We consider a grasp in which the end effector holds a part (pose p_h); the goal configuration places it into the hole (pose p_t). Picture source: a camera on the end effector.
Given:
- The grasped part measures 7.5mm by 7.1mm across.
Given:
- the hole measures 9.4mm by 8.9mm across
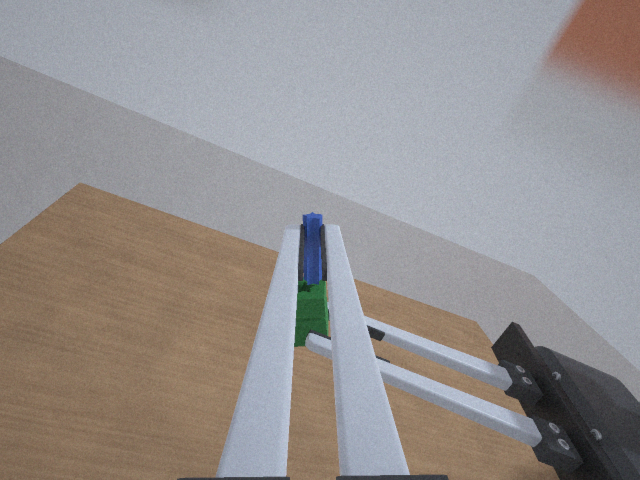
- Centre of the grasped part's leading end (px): [312, 280]
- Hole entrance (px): [303, 287]
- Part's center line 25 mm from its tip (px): [312, 223]
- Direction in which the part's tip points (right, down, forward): [-0.01, 0.91, 0.42]
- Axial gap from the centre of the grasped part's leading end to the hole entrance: 2.5 mm
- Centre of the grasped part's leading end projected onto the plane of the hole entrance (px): [313, 286]
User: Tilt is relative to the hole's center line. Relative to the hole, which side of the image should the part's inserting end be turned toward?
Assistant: Right
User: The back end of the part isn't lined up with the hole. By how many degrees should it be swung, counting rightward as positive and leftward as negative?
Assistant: -4.6°
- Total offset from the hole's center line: 3.8 mm
